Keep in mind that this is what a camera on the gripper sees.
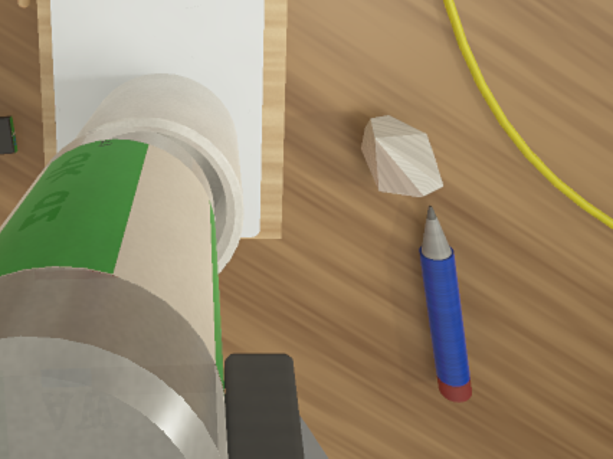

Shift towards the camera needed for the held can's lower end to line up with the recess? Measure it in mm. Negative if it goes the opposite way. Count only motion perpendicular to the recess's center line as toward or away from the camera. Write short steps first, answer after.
Leading end at [125, 209], recess at [144, 213]
Gap along the axis ≈ 20.7 mm
Pushed straight in, it lands at [140, 167]
Its miss has a component of 43.4 px towards the camera
Scale that way ≈ 3.86 px/mm
Offset = 43.4 / 3.86 = 11.2 mm
So: -11.2

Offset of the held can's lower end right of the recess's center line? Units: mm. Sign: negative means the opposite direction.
-4.3

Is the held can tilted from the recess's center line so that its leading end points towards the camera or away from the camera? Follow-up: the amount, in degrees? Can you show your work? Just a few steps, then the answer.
If it were straight, the held can would be seen about 29° from end-on
It's seen about 27° from end-on
Its tail end leans 29 - 27 = 2° towards the camera, so its leading end points away from the camera
So: 2° away

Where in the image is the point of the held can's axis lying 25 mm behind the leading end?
[102, 285]

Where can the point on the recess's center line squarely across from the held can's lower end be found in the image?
[130, 263]
